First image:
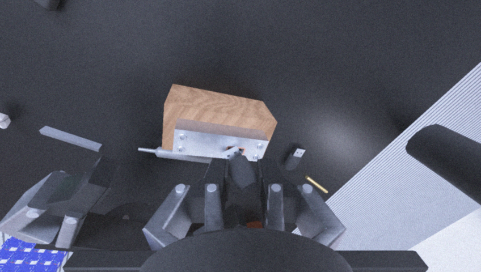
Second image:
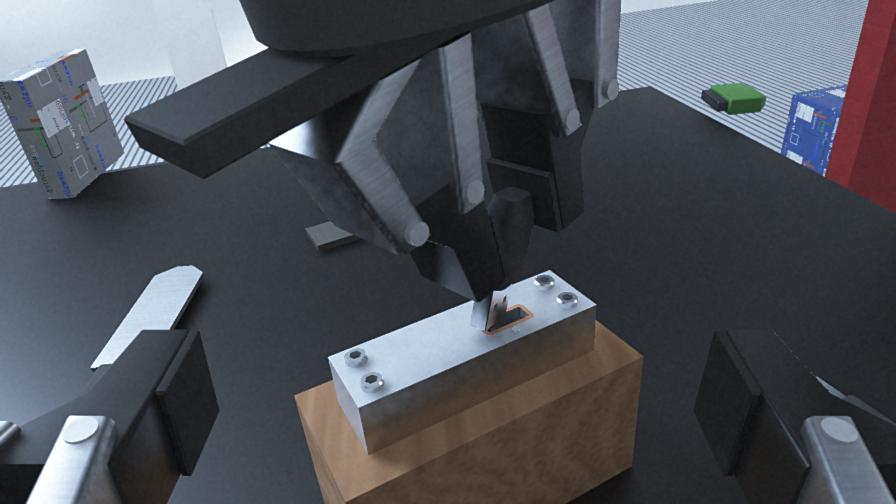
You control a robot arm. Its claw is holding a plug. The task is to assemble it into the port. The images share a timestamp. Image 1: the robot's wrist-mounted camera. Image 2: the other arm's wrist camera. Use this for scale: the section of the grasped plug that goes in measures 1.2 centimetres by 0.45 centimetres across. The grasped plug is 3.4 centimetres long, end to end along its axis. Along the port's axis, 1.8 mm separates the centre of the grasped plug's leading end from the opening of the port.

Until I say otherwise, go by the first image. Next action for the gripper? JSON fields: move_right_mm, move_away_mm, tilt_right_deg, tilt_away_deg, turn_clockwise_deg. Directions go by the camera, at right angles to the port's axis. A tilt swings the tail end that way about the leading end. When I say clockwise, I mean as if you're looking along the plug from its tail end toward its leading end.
{"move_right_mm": 4.2, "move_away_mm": 2.1, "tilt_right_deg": -13, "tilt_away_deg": -6, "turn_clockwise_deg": 31}
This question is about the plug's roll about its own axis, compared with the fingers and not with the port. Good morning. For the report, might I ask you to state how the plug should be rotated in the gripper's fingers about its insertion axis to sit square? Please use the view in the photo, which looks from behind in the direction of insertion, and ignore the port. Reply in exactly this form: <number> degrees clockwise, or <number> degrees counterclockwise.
14.1 degrees clockwise
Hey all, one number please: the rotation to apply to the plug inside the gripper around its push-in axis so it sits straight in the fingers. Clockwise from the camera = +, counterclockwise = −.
14.1°
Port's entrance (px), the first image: (235, 150)
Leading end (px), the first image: (229, 151)
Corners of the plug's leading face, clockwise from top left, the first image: (221, 152), (236, 145), (237, 149), (223, 156)
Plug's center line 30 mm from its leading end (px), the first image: (247, 182)
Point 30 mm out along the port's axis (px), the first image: (242, 180)
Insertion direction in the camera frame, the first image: [-0.17, -0.55, 0.82]
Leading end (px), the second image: (488, 319)
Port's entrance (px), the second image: (504, 319)
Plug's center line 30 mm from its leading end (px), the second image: (509, 209)
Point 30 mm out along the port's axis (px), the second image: (500, 216)
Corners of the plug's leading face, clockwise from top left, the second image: (469, 325), (490, 307), (506, 313), (485, 332)
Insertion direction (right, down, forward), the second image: [0.08, 0.85, 0.52]
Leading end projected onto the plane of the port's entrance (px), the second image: (488, 325)
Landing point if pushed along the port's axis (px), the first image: (229, 149)
